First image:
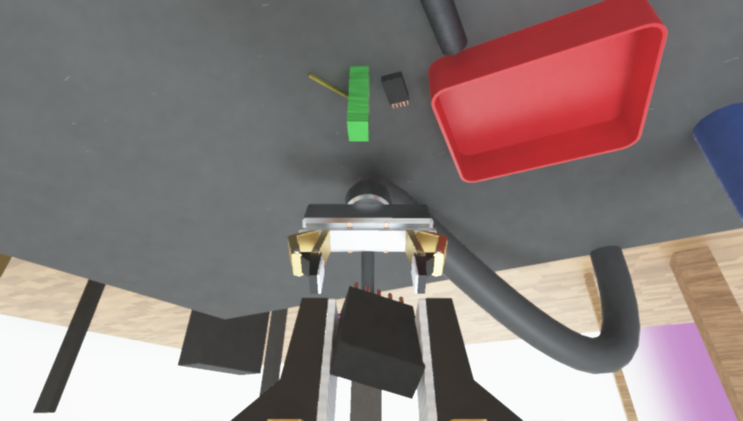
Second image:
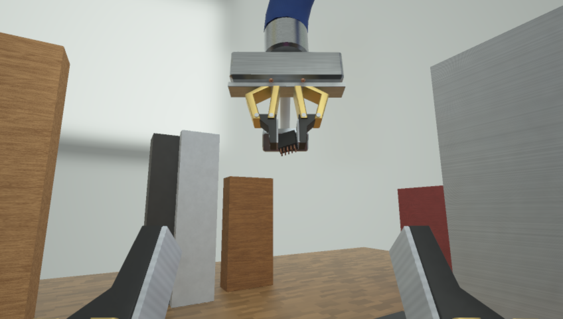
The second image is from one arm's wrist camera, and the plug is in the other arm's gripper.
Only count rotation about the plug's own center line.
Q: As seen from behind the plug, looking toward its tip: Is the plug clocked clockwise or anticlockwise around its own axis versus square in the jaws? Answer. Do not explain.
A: Clockwise

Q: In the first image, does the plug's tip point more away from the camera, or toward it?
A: Away

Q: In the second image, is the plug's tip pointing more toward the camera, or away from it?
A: Toward

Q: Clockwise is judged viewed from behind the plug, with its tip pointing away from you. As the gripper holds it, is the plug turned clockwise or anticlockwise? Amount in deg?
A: 18.9° clockwise
